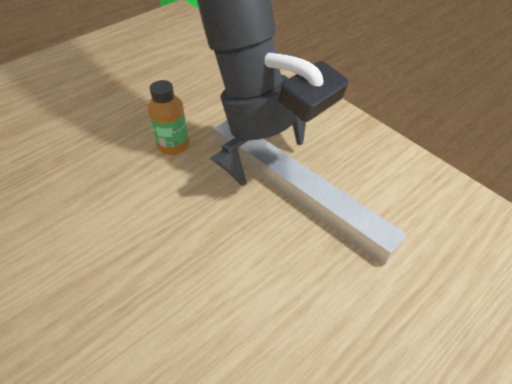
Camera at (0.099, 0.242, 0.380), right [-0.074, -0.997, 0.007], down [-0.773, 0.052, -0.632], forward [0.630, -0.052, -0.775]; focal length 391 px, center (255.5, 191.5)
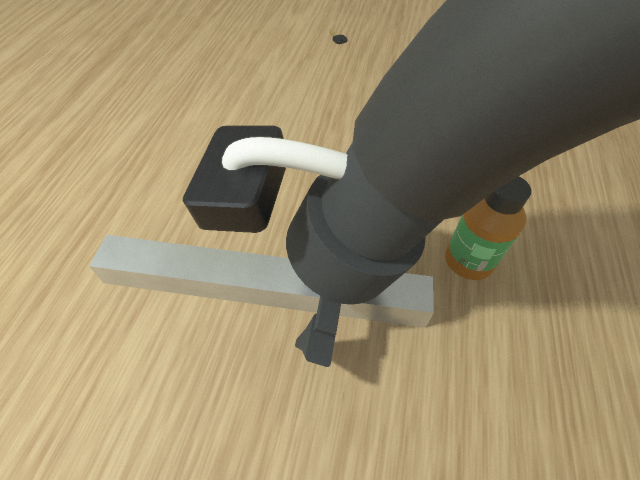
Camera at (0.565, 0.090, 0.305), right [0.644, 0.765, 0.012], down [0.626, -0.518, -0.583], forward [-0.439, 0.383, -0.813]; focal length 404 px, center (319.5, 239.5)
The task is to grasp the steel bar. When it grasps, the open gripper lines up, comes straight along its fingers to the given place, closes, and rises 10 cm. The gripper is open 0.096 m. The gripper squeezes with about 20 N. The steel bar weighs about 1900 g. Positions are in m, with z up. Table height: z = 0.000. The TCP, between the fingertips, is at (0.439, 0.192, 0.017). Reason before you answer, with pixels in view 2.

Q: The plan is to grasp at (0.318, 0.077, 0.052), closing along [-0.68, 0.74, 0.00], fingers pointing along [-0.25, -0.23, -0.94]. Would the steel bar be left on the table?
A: Open fingertips: (64, 295) and (121, 193)
Their height above the table: 0.052 m
Way in: clear.
Between the pads: nothing. They close 0.025 m short of it.
Answer: Yes
